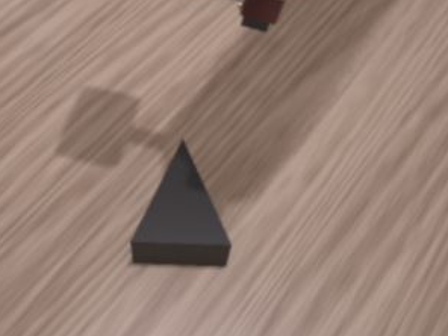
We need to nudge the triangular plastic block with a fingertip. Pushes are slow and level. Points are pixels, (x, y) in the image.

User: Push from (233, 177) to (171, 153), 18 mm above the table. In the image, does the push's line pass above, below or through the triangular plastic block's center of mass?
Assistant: Above it

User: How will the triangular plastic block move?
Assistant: It slides, and turns counterclockwise by about 30° (seen from above).
